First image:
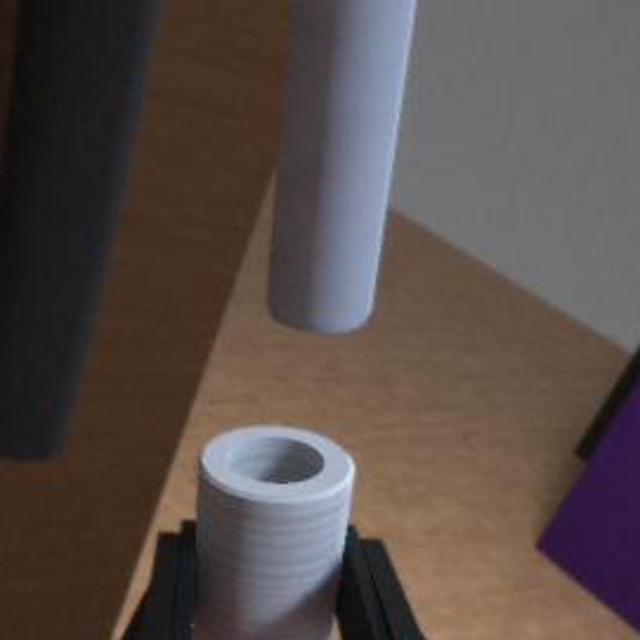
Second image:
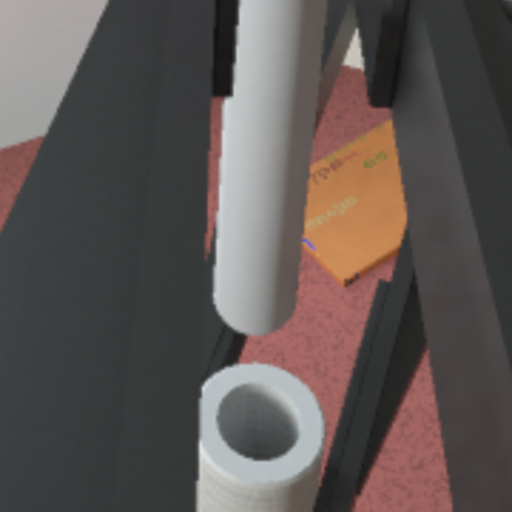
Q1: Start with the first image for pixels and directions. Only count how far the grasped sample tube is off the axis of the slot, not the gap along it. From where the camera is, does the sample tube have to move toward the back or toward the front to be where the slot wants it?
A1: back

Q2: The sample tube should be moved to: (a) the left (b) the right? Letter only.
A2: a
